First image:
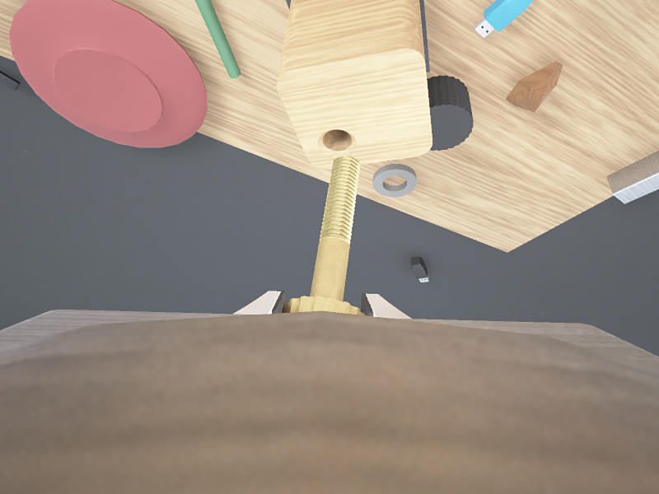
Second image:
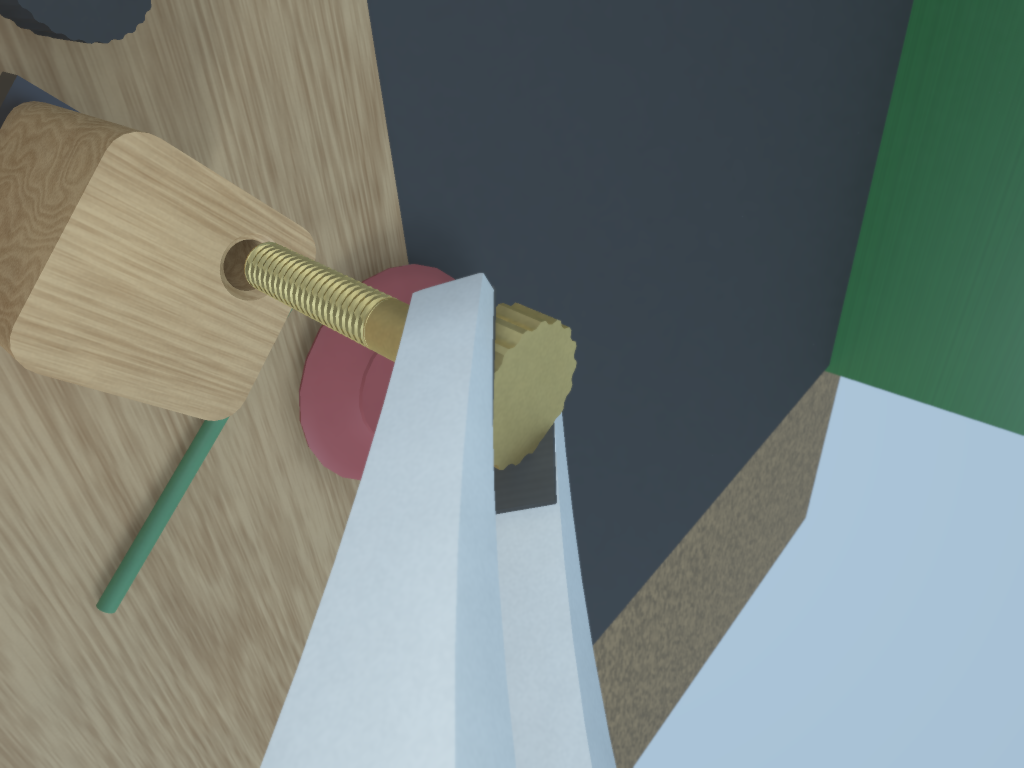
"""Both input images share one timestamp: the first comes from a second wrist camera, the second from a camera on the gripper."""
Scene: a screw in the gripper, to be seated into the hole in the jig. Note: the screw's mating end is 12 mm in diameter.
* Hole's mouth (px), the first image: (337, 143)
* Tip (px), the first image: (346, 163)
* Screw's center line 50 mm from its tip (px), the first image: (331, 265)
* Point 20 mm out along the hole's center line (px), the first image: (335, 179)
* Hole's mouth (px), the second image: (252, 267)
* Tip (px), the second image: (265, 265)
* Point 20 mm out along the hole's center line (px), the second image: (299, 288)
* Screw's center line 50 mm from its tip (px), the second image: (416, 340)
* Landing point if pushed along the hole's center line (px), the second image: (241, 254)
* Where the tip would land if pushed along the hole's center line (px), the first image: (347, 144)

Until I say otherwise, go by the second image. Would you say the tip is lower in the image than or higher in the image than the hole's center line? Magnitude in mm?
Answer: Higher, 1.6 mm

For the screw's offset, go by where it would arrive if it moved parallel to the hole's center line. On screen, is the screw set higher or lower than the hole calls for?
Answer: higher

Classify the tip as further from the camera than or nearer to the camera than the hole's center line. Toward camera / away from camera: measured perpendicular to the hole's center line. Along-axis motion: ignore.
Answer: Nearer

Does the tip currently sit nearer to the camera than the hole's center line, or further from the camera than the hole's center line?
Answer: Nearer

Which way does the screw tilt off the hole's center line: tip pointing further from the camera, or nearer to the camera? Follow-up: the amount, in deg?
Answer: Nearer, 4°

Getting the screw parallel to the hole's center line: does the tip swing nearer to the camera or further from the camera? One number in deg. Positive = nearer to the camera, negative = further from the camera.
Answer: -4

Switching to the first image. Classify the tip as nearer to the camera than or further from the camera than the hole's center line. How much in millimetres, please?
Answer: Further, 0.1 mm
